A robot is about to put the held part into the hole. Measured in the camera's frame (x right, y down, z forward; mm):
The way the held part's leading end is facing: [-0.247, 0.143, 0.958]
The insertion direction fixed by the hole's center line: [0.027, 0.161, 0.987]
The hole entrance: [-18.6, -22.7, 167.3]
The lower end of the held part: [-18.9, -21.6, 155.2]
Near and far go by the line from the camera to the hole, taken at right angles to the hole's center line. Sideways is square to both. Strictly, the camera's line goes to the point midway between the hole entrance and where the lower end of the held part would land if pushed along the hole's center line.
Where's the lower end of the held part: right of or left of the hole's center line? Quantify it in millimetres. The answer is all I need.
left, 1.2 mm

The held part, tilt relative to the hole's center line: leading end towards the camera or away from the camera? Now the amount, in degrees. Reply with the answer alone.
away, 8°

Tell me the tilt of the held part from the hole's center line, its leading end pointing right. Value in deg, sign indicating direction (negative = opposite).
-14

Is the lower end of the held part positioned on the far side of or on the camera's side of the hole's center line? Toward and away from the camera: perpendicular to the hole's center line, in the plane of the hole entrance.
camera's side
